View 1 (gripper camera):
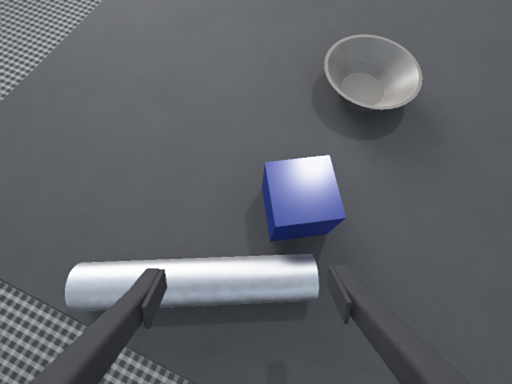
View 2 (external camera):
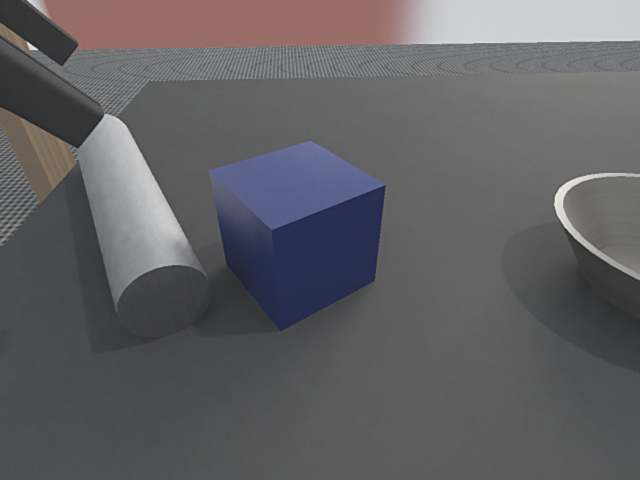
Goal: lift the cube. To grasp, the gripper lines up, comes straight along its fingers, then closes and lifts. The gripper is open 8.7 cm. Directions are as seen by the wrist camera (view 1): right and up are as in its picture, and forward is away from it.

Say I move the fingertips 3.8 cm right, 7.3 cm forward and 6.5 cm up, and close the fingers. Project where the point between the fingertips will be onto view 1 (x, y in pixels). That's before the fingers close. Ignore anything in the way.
[297, 167]

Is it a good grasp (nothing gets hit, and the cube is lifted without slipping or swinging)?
Yes

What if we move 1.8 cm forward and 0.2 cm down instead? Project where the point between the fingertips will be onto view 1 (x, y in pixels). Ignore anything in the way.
[248, 270]

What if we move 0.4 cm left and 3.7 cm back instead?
[235, 304]

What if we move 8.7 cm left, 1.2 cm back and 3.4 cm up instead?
[72, 214]

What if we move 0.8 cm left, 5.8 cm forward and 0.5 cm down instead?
[238, 259]

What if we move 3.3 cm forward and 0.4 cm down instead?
[249, 267]

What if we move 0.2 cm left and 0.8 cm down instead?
[243, 290]

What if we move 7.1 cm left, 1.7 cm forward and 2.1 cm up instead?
[130, 232]

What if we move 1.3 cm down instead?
[247, 300]
